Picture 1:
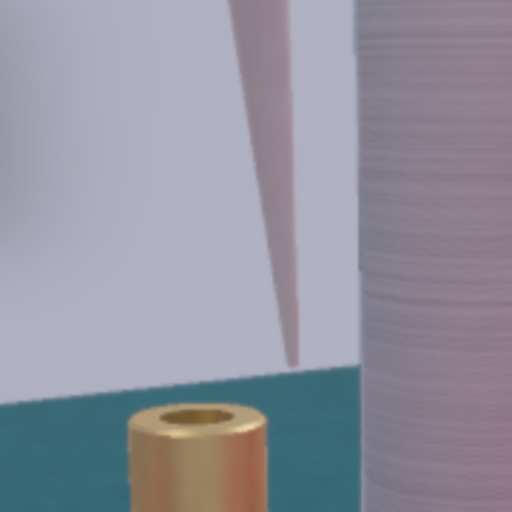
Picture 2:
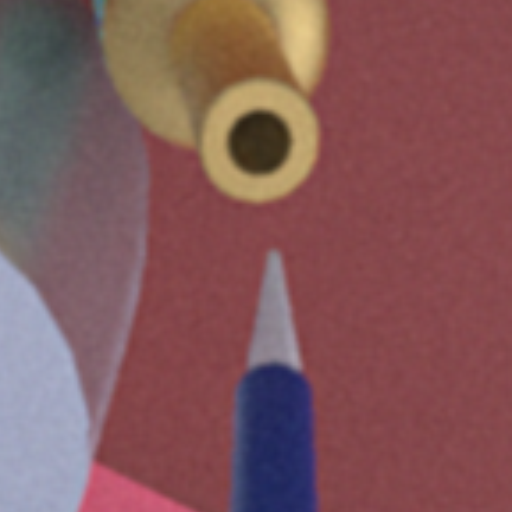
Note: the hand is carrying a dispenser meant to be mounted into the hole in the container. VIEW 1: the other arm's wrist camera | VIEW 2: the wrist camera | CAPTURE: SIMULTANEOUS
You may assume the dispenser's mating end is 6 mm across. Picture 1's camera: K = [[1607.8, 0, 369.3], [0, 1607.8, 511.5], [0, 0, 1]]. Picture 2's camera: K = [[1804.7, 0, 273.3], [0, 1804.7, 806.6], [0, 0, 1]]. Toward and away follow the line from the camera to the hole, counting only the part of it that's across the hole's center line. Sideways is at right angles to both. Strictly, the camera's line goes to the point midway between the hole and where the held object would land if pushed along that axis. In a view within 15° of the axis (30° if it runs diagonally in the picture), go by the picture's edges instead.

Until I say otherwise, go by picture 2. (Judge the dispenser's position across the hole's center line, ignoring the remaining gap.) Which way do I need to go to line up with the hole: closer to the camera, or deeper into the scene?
Closer to the camera.

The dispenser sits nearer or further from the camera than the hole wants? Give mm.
Further, 10.3 mm.

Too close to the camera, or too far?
Too far.

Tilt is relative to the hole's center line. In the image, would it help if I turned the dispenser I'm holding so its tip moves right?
No

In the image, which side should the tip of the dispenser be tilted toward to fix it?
Left

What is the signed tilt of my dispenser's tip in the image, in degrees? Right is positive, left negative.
7°

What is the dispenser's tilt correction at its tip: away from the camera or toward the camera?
The tip needs 3° toward the camera.

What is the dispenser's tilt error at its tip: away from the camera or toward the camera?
The tip is off by 3° away from the camera.
